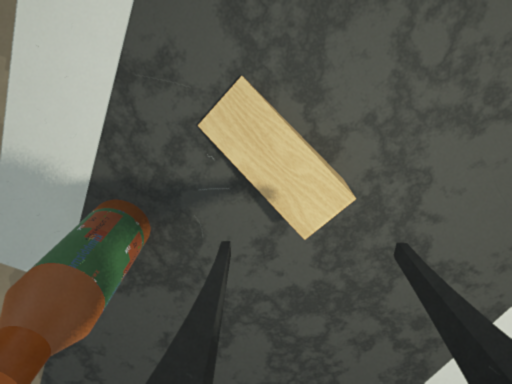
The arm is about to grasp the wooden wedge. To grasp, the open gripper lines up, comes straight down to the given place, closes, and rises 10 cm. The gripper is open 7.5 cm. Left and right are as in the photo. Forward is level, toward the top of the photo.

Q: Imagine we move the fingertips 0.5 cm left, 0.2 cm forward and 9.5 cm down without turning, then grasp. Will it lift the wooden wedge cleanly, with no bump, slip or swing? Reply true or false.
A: false

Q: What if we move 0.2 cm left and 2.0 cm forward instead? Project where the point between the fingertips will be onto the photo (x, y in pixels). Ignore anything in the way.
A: (311, 209)

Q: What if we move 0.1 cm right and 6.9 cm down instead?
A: (298, 187)

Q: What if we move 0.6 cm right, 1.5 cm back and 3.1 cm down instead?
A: (313, 237)

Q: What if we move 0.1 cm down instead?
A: (312, 247)
